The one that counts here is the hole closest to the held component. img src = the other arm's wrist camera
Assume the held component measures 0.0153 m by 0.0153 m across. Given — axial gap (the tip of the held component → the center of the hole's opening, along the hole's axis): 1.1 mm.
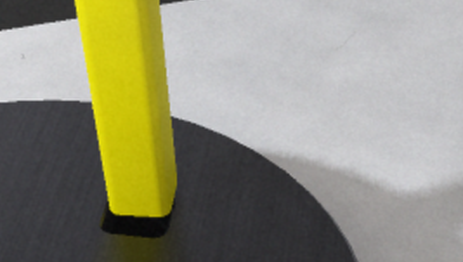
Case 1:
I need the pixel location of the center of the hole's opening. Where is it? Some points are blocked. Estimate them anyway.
(137, 213)

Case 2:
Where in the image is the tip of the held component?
(143, 194)

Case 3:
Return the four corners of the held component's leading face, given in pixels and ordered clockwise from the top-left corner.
(119, 172), (179, 175), (169, 217), (107, 214)

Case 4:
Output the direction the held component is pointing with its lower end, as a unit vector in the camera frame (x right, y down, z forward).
[0.10, 0.68, 0.73]

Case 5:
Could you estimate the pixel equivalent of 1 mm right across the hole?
4.1

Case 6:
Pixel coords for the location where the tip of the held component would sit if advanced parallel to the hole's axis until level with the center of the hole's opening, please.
(144, 197)

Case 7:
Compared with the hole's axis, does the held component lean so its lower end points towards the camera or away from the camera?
away

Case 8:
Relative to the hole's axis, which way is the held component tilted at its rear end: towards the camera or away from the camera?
towards

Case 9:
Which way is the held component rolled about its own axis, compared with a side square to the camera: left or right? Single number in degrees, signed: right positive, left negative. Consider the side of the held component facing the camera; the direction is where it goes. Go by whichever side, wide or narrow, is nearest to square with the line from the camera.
-16

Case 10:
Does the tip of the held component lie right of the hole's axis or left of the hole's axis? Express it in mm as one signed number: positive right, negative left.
1.7

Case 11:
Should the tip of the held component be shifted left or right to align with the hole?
left

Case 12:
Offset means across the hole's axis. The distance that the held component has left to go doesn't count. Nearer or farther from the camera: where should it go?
nearer

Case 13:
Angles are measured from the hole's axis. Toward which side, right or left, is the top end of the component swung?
left

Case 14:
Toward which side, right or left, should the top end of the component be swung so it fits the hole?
right

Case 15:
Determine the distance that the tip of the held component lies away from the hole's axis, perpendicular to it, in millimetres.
6.3

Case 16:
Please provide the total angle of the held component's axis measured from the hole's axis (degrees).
6
